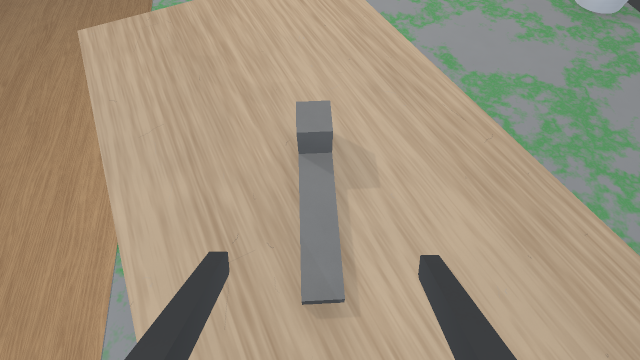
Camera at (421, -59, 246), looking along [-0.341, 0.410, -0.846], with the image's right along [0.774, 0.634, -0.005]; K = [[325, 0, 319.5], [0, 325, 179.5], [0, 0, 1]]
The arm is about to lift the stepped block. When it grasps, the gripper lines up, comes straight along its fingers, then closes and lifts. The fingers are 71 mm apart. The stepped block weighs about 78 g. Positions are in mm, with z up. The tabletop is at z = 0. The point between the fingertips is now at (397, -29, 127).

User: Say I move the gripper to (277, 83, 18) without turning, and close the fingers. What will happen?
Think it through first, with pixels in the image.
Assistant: Open fingertips: (259, 127) and (335, 127)
Their height above the table: 18 mm
Way in: clear.
The fingers overlap it by 34 mm from their tips.
Width at the pads: 34 mm
Once gripped, the pads press on it head-on.
Weight: about 78 g
Center of mass: (316, 173)
The pads can hold that.
Answer: It's held firmly, and lifts cleanly.

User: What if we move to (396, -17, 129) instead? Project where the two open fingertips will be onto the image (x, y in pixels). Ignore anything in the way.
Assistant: (248, 233) and (433, 236)

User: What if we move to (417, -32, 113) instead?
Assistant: (266, 311) and (451, 315)

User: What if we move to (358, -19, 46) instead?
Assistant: (229, 252) and (340, 254)
